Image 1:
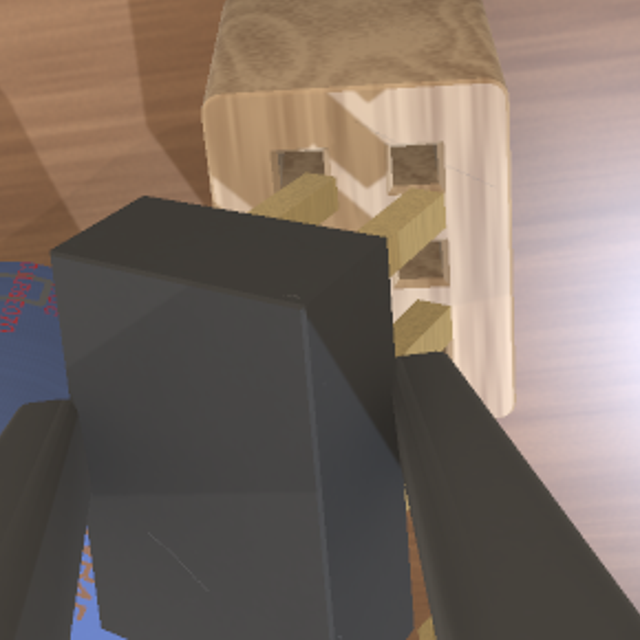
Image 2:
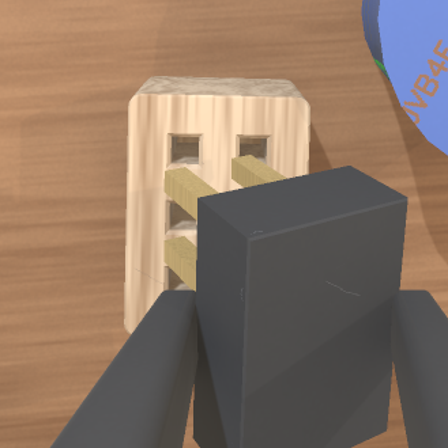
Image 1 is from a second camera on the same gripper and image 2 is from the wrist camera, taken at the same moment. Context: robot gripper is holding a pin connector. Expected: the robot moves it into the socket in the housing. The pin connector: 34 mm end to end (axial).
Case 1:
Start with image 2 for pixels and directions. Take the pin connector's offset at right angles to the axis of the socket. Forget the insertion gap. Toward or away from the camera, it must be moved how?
Toward the camera
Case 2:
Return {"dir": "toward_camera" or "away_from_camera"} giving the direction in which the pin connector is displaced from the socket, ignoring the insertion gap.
{"dir": "away_from_camera"}
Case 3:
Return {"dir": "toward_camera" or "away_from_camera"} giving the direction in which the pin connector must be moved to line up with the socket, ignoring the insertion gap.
{"dir": "toward_camera"}
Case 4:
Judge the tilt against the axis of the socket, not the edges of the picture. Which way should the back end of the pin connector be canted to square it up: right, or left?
It should be canted left.
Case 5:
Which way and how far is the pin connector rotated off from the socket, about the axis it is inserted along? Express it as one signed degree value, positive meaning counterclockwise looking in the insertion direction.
+3°
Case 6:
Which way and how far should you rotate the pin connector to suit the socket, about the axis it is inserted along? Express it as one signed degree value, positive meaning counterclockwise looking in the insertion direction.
-3°
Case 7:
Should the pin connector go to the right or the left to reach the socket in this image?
The right
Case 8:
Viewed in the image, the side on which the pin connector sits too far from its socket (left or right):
Left
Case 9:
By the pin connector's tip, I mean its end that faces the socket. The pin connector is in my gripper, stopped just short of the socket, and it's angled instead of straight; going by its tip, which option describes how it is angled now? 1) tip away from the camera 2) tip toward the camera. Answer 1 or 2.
2
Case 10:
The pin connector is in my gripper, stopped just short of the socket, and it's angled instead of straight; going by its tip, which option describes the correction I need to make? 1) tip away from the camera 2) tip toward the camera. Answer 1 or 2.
1
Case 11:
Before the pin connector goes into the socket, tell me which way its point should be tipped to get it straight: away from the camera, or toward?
Away
